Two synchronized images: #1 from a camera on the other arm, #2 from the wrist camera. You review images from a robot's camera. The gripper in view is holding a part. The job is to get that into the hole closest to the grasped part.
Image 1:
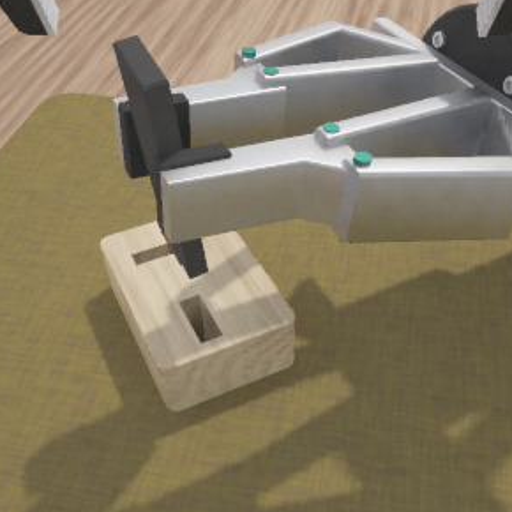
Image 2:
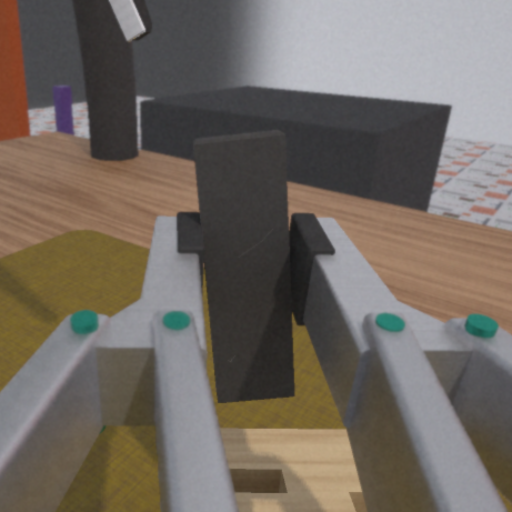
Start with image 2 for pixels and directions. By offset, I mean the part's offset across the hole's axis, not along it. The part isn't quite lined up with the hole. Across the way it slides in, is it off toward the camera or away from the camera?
away

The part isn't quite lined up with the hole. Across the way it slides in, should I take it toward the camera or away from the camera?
toward

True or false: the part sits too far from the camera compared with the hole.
True

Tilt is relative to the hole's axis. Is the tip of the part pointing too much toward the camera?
Yes

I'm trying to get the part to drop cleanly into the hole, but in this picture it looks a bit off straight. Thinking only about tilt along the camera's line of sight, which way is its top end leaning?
Away from the camera

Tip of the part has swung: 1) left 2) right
2

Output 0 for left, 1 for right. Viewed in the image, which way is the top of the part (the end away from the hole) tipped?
0
